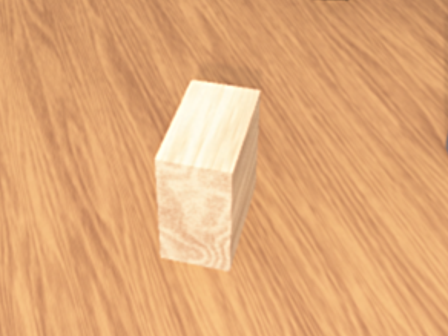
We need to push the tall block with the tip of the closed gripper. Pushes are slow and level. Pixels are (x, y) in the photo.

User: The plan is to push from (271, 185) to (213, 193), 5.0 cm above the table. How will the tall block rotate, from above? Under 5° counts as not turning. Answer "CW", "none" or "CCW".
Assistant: CW
